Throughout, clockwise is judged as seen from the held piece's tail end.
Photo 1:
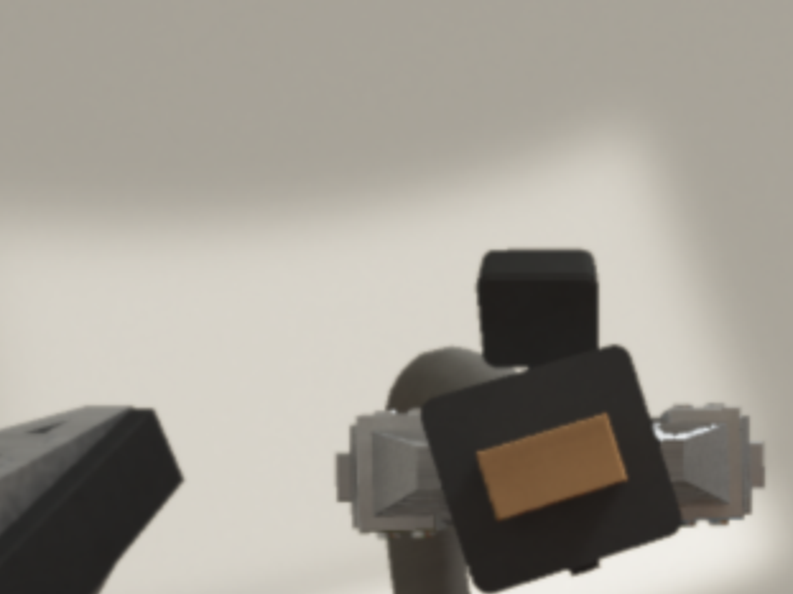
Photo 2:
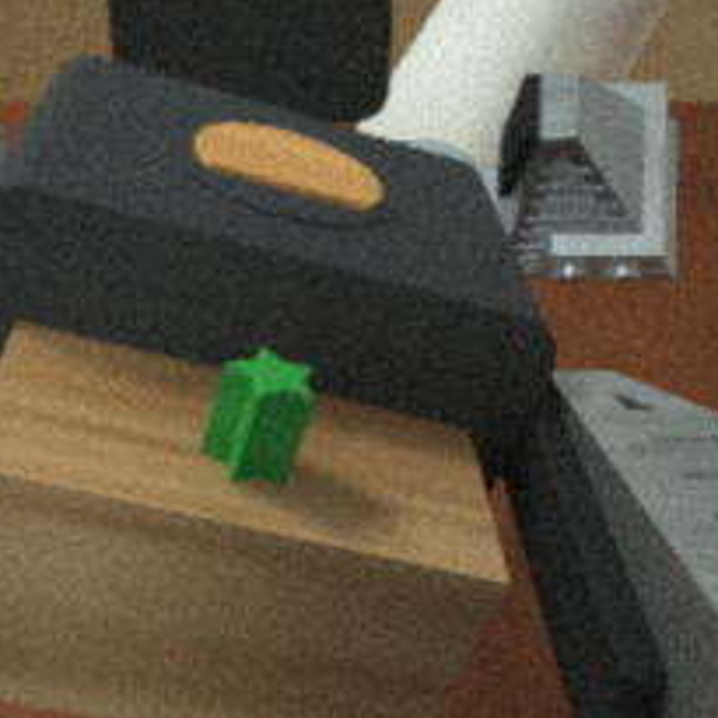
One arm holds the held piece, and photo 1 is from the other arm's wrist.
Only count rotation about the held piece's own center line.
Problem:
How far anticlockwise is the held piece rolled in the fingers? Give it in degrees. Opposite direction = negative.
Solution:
-15.7
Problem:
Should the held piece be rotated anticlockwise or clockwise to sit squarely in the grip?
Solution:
Anticlockwise
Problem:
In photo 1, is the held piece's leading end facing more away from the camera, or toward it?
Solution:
Toward
